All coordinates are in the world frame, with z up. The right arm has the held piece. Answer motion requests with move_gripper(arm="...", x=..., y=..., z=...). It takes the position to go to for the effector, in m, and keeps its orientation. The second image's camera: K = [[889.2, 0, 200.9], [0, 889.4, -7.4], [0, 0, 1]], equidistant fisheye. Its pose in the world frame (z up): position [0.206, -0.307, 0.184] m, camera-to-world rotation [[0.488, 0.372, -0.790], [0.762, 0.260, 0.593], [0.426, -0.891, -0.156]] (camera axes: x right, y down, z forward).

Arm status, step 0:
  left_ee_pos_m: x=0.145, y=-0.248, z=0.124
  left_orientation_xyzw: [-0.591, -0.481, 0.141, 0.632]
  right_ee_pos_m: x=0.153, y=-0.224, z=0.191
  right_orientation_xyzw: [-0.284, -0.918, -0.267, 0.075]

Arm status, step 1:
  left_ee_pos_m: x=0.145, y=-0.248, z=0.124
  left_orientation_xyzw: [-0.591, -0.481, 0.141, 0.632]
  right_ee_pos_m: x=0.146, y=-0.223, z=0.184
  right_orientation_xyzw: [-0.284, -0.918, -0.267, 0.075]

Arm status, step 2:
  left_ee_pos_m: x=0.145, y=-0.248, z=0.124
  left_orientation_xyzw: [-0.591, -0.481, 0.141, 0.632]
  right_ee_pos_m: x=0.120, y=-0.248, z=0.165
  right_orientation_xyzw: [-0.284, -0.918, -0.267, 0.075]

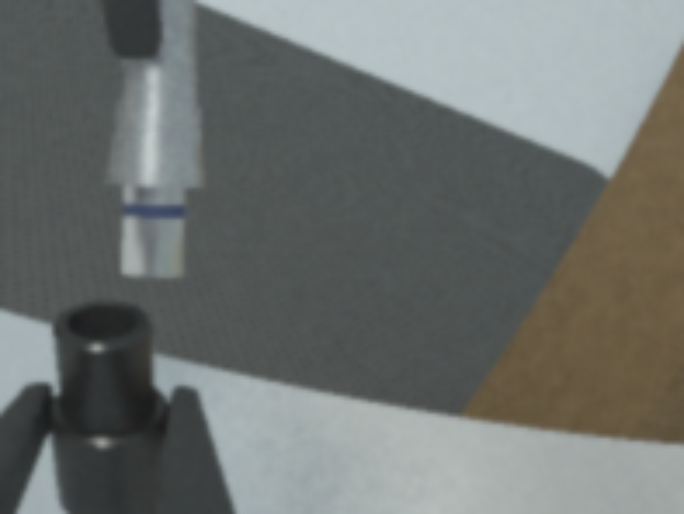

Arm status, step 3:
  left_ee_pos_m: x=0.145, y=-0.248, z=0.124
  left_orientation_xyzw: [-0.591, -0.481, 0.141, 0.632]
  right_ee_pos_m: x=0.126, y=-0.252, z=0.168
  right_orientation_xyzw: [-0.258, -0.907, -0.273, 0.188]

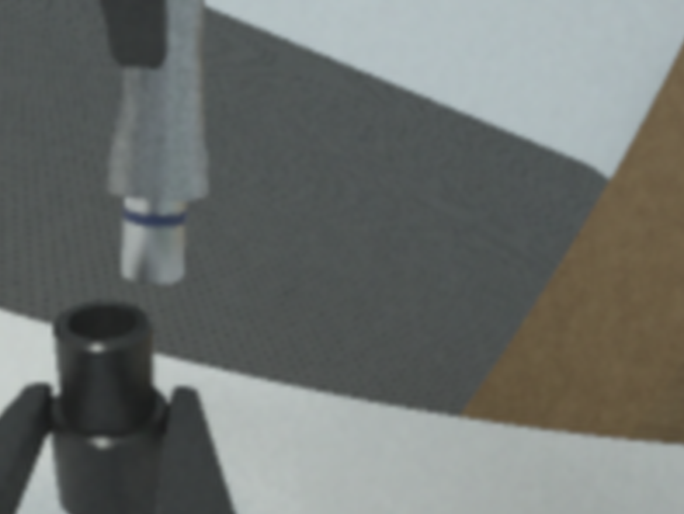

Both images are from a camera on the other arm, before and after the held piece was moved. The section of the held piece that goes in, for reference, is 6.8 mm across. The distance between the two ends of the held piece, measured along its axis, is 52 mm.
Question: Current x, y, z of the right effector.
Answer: x=0.126, y=-0.252, z=0.168
